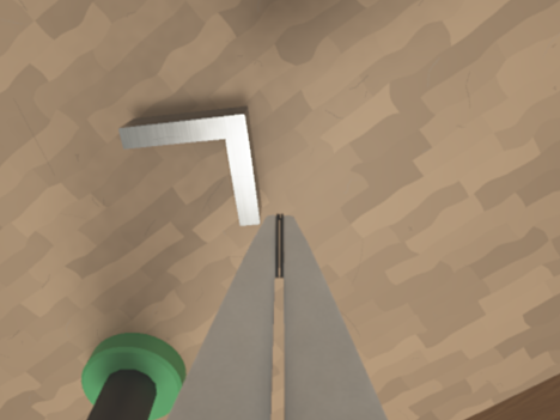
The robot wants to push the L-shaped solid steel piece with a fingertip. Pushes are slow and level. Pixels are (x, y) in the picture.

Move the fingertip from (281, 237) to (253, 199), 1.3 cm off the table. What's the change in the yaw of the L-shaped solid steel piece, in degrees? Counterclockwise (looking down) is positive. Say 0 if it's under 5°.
0
